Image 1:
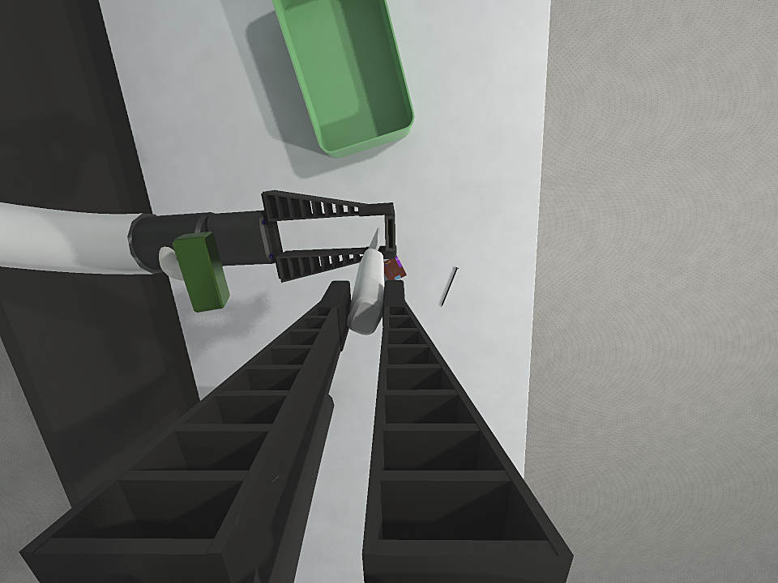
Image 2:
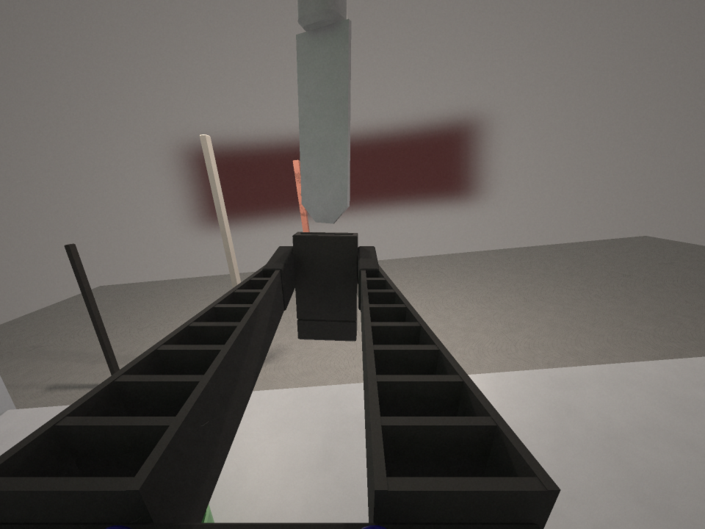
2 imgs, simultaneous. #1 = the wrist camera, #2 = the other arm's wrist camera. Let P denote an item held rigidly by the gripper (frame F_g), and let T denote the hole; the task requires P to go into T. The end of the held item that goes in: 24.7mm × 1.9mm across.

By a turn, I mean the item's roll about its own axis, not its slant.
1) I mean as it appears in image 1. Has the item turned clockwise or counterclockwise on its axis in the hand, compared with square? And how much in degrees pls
Clockwise, 26°

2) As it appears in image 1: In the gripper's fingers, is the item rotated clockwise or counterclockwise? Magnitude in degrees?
Clockwise, 26°

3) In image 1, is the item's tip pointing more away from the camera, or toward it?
Away

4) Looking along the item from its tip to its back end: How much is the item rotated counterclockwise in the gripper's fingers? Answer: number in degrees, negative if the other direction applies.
26
